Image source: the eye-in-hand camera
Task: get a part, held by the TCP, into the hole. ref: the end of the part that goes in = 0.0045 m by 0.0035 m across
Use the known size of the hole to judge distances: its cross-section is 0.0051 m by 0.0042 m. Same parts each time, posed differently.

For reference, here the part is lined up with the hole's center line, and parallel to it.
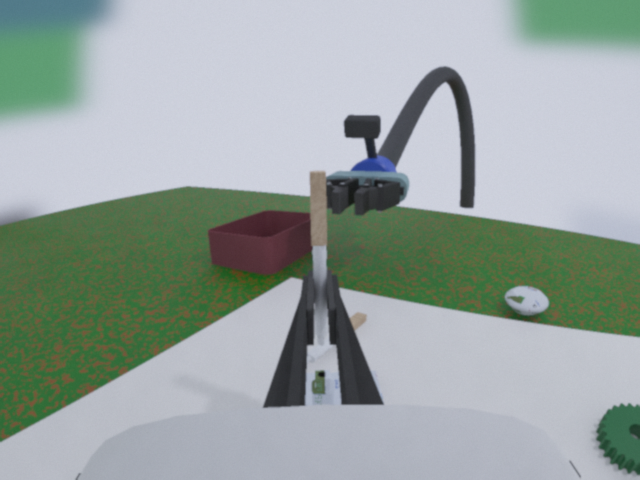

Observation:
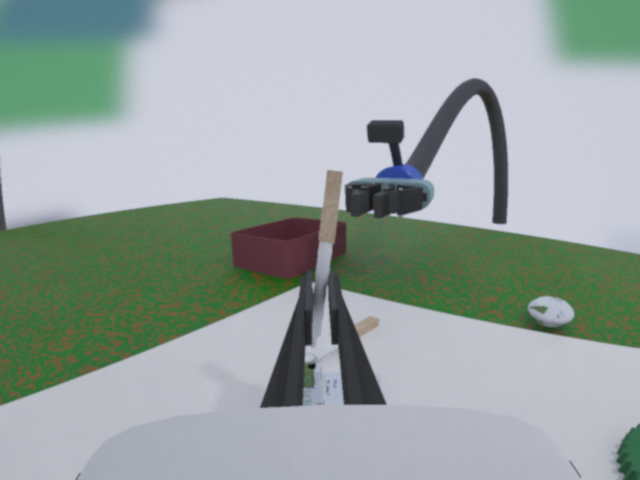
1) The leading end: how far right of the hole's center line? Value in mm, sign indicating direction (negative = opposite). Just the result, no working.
1
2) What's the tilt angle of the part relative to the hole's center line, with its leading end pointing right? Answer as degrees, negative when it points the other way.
-8
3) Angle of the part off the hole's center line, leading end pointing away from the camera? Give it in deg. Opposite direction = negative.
-3
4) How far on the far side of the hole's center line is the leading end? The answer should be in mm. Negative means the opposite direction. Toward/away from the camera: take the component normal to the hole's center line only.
2
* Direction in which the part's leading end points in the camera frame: [-0.12, 0.98, 0.17]

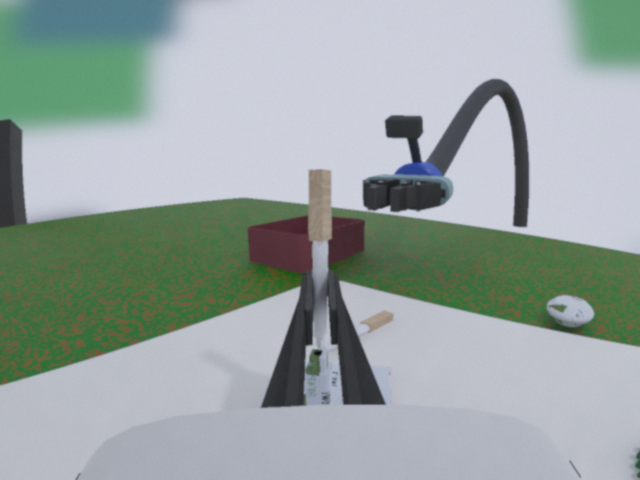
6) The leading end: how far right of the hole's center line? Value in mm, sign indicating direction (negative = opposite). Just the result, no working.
1
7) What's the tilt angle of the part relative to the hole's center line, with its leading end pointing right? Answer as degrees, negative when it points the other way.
-1
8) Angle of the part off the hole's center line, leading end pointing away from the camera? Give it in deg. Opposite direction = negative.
-4
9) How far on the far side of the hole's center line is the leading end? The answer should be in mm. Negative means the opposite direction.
4
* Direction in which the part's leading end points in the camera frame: [0.00, 0.99, 0.14]

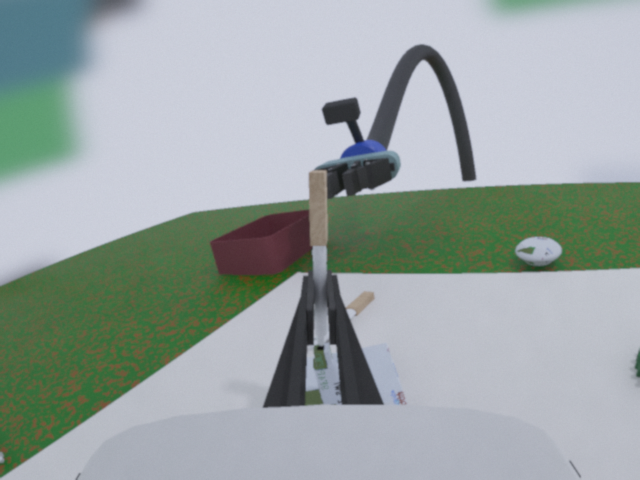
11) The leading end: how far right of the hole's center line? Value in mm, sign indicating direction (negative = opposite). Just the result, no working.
1
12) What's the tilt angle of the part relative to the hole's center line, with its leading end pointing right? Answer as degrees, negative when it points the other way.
-10
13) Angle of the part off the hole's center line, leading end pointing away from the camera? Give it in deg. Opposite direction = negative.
3
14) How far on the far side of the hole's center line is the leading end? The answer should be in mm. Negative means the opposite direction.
1
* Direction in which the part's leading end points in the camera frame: [0.02, 0.96, 0.28]

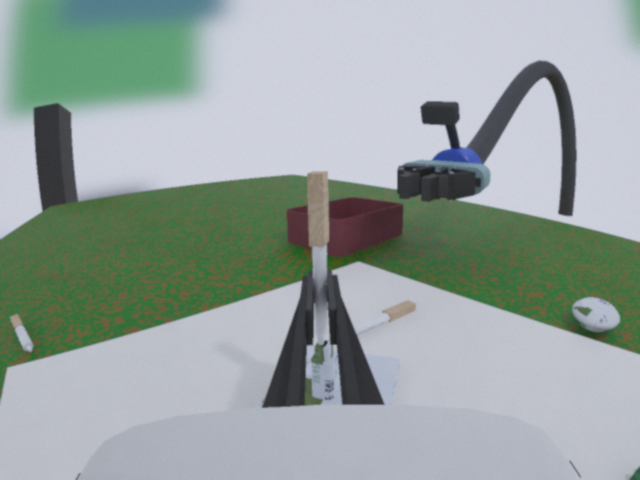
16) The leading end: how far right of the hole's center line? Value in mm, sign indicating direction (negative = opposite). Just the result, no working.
-1
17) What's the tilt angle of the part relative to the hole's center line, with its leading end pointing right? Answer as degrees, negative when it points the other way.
0
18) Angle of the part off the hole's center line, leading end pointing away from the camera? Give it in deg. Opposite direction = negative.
2
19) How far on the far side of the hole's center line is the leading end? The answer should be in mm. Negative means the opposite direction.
-3
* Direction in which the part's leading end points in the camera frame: [0.02, 0.95, 0.30]

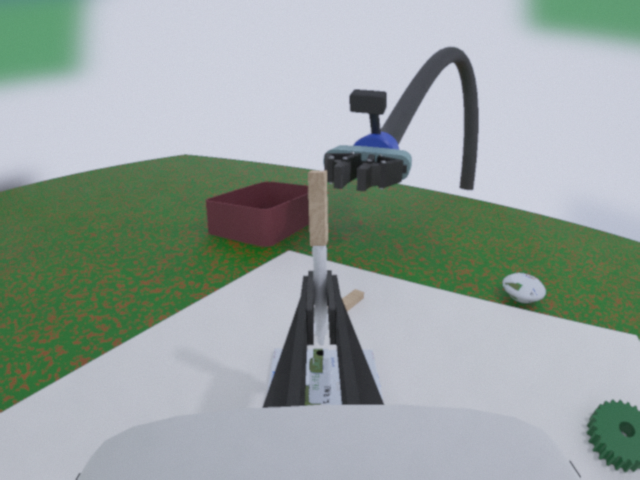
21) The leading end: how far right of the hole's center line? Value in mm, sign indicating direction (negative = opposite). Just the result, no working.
0
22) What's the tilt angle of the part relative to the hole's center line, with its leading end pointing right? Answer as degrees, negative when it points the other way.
3
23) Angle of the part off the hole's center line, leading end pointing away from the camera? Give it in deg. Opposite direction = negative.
-5
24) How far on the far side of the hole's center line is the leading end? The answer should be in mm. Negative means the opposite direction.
-4
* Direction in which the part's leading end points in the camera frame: [0.02, 0.96, 0.28]

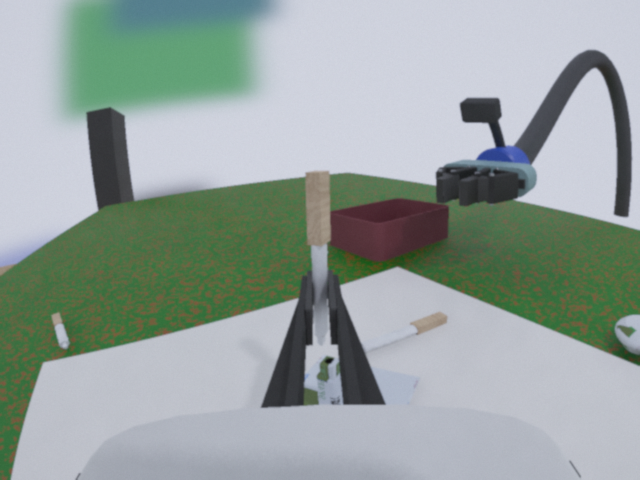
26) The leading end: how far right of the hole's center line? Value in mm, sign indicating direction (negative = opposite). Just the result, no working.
-3
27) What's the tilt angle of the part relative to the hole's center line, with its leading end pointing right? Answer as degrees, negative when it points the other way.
-3
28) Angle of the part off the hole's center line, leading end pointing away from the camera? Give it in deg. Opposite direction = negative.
0
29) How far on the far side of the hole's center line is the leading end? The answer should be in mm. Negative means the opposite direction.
4
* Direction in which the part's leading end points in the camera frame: [0.02, 0.96, 0.28]
